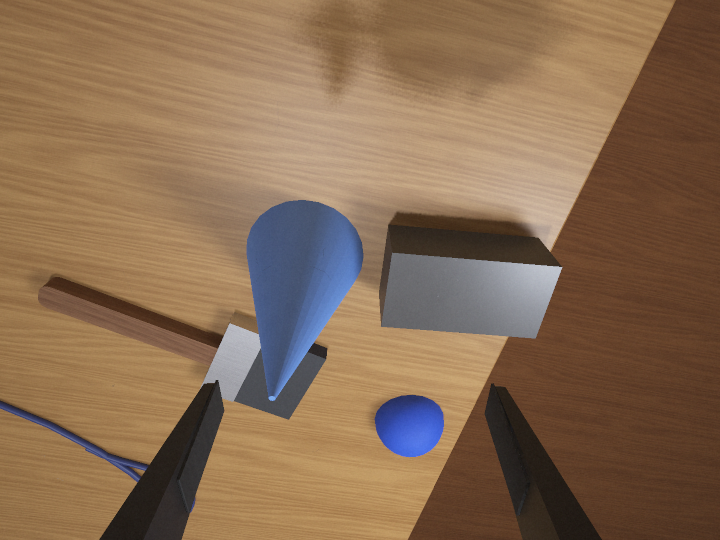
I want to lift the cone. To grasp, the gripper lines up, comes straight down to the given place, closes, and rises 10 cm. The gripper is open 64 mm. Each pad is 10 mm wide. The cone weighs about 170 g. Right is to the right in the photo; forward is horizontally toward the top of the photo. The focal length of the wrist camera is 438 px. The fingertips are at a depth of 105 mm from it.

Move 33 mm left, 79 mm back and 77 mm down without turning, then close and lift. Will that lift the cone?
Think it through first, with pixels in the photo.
Open fingertips: (223, 394) and (356, 396)
Their height above the table: 95 mm
Way in: clear.
Between the pads: nothing. They close 12 mm to the side of it.
Answer: No.
